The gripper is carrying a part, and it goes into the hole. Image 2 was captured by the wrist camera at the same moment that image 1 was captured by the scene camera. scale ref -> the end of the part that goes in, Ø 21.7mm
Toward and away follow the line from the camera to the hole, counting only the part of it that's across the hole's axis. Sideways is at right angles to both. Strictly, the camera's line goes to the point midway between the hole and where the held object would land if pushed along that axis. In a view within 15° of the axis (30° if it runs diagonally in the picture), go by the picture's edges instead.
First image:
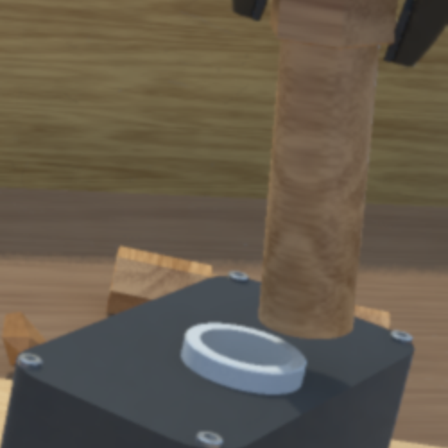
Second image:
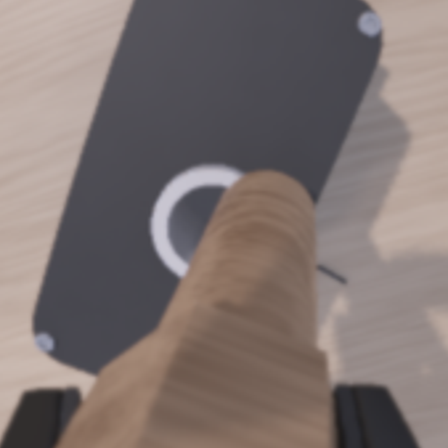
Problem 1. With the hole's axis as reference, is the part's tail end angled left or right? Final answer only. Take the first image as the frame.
Left

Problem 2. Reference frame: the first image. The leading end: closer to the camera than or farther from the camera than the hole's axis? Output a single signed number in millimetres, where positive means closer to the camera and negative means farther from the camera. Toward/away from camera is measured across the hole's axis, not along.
-5

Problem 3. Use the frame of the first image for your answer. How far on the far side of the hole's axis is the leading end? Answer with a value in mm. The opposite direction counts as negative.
5
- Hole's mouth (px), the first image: (245, 347)
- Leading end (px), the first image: (305, 321)
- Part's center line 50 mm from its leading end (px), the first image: (322, 123)
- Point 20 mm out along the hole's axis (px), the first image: (263, 271)
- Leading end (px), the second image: (266, 218)
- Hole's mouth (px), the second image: (212, 229)
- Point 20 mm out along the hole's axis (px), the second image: (210, 256)
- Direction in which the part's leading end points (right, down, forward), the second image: [0.23, -0.46, 0.86]
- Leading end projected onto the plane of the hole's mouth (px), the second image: (264, 209)
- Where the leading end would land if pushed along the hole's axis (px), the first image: (297, 353)

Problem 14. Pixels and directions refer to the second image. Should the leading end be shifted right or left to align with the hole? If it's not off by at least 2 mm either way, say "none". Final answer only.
Left

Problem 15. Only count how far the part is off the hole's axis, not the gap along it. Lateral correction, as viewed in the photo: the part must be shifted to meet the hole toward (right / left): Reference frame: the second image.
Left
